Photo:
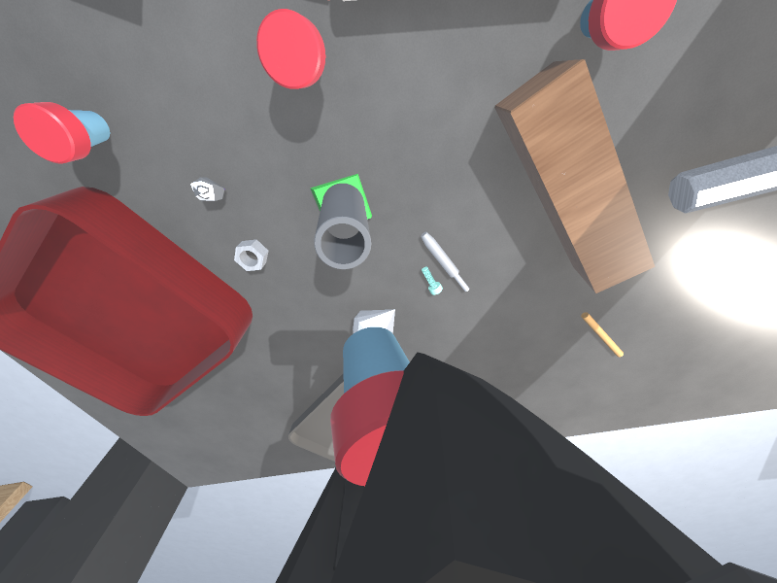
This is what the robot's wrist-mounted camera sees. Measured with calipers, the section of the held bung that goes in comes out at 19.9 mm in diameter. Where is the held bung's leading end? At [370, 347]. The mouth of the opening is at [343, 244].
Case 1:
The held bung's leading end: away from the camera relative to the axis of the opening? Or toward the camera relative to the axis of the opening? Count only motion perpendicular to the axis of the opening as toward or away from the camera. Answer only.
Away

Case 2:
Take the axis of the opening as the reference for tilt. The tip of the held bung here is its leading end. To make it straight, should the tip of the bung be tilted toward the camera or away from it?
The tip should be tilted 4° away from the camera.

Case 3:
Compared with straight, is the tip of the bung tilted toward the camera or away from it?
The tip is tilted 4° toward the camera.

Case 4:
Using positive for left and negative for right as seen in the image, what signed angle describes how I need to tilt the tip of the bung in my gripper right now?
-8°

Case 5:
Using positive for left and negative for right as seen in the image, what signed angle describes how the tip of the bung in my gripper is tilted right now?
8°

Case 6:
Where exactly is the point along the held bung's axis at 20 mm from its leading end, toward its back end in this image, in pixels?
[385, 403]

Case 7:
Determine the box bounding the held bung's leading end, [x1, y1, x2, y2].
[343, 326, 396, 366]

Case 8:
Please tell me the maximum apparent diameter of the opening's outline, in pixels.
44 px

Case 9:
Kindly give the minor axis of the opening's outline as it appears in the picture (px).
40 px

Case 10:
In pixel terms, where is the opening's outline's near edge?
[341, 223]

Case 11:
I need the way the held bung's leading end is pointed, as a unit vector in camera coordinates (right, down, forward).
[-0.24, -0.57, 0.79]

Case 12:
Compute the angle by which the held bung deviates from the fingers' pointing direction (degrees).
16 degrees

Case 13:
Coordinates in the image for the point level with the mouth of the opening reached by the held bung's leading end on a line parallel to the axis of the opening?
[360, 254]

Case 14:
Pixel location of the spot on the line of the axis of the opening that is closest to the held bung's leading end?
[341, 335]

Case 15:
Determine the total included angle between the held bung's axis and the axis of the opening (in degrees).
8 degrees
